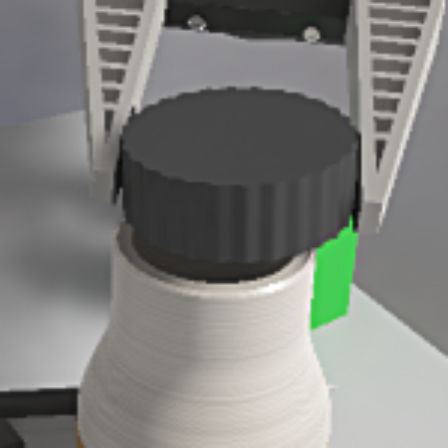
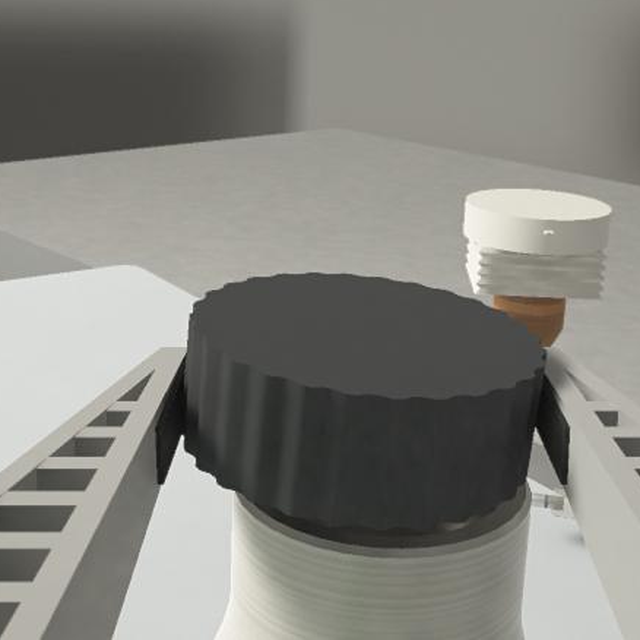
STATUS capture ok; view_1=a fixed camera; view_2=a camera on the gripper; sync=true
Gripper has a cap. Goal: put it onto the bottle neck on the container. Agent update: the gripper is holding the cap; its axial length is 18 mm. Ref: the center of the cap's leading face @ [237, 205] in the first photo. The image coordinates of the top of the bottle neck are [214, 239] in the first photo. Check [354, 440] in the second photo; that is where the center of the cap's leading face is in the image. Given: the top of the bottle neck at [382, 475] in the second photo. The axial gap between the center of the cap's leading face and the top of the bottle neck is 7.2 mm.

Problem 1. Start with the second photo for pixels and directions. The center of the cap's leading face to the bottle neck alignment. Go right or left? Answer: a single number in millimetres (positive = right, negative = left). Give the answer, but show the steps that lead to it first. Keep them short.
Bottom at [354, 440], bottle neck at [382, 475]
Gap along the axis ≈ 7.2 mm
Pushed straight on, it lands at [352, 484]
Its miss has a component of 29.2 px left
Scale that way ≈ 6.57 px/mm
Offset = 29.2 / 6.57 = 4.4 mm
Final answer: +4.4

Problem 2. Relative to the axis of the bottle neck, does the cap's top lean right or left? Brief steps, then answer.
Bottom at [354, 440]
10 mm back along its center line: [362, 377]
If it were straight, that would be at [357, 376]
The difference has a component of 4.4 px right
At about 6.82 px/mm, that's 4.4 / 6.82 = 0.6 mm
Its top leans asin(0.6 / 10) = 3° that way, so its bottom points left
Final answer: Right

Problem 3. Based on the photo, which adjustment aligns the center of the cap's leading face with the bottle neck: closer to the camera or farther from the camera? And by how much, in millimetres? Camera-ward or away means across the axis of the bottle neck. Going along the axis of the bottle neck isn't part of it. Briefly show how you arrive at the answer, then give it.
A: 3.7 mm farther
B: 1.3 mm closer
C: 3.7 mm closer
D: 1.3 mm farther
The second photo: bottom at [354, 440], bottle neck at [382, 475]
The first photo: bottom at [237, 205], bottle neck at [214, 239]
Let g be the gap along the axis, d the offset away from the second photo's camera, and s the offset to the right in the second photo
s ≈ -4.4 mm
In the second photo it looks 4.8 mm out along the axis: 0.9 g + 0.44 d + 0.01 s = 4.8
In the first photo it looks 7.9 mm out along the axis: 0.87 g - 0.5 d + 0.04 s = 7.9
Solving: g = 7.2 mm, d = -3.7 mm
Final answer: A

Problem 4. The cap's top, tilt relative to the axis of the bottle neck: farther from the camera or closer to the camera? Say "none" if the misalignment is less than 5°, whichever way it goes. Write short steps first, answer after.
If it were straight, the cap would be seen about 66° from end-on
It's seen about 65° from end-on
Its top leans 66 - 65 = 1° closer to the camera, so its bottom points farther from the camera
Final answer: none
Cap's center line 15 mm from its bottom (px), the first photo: [237, 145]
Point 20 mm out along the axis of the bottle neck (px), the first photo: [219, 160]
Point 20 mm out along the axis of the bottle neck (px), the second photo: [389, 352]
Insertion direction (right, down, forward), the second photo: [-0.04, 0.97, 0.25]
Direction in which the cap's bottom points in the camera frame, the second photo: [-0.11, 0.96, 0.26]
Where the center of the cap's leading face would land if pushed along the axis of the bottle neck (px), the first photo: [235, 233]

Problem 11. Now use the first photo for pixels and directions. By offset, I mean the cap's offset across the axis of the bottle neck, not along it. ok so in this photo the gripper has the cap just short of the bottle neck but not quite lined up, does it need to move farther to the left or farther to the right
farther to the left

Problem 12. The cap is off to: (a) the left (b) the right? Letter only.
b
